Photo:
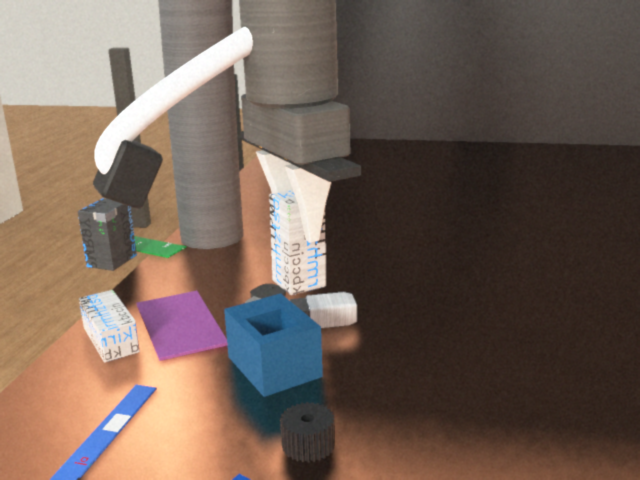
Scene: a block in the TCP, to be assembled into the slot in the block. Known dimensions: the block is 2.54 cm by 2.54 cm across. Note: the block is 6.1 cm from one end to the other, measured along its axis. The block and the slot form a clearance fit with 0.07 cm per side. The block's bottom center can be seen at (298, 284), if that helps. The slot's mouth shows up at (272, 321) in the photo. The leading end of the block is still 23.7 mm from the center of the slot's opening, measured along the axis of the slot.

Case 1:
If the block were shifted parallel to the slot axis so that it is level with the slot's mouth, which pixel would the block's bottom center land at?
(300, 316)
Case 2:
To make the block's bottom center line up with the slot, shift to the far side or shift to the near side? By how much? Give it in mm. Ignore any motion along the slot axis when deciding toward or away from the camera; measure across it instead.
5 mm to the near side
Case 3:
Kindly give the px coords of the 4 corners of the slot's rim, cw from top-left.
(245, 318), (281, 308), (299, 324), (262, 335)
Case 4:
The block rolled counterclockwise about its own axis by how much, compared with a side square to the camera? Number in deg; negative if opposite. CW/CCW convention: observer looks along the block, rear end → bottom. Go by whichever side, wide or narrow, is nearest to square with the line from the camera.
28
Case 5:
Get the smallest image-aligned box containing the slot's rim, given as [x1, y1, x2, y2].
[245, 308, 299, 335]
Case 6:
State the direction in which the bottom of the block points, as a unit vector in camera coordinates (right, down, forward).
[0.01, 0.92, 0.38]
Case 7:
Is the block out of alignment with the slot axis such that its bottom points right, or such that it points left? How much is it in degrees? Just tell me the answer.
1 deg left
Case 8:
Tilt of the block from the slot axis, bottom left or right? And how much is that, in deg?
1 deg left
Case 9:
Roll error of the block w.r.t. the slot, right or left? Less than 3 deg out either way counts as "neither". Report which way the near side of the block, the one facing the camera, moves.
neither
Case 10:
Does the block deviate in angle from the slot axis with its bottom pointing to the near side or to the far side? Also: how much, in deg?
0 deg
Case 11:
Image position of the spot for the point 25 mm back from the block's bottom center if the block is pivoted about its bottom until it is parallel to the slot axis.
(297, 248)
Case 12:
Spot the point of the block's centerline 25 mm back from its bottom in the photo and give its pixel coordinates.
(298, 248)
